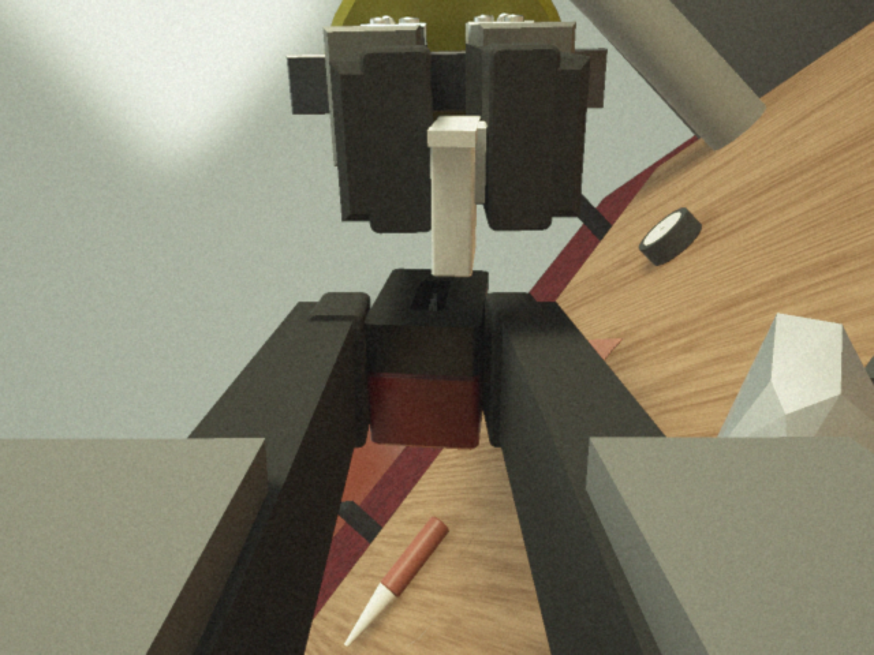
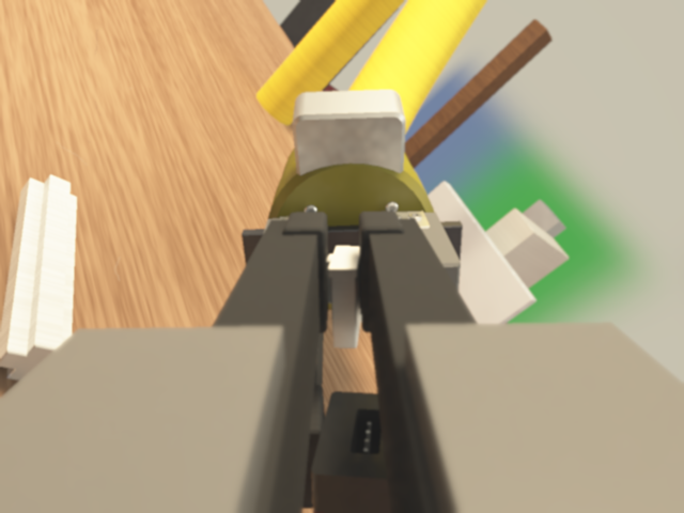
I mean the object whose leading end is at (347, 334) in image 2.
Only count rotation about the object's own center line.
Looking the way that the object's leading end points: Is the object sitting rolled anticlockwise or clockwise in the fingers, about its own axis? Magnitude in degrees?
clockwise, 5 deg

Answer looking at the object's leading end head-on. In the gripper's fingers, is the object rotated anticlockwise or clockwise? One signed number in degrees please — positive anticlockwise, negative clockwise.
+5

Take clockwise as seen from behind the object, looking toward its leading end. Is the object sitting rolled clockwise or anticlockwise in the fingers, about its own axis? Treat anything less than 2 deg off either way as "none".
clockwise

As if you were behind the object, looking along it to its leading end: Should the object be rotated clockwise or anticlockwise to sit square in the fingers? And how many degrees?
anticlockwise, 5 deg
